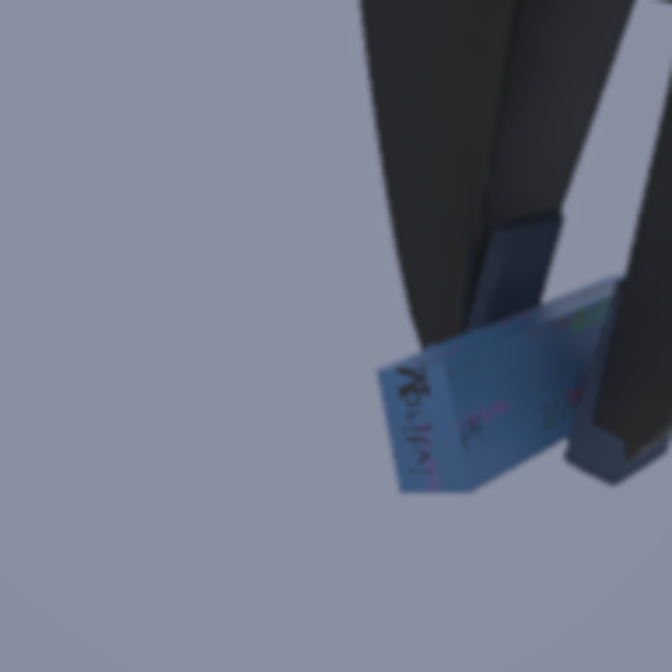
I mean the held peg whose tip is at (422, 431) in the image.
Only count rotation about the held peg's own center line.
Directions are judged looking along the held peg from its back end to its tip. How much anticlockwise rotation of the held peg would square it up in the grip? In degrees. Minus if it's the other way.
28
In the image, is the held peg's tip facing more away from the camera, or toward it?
toward
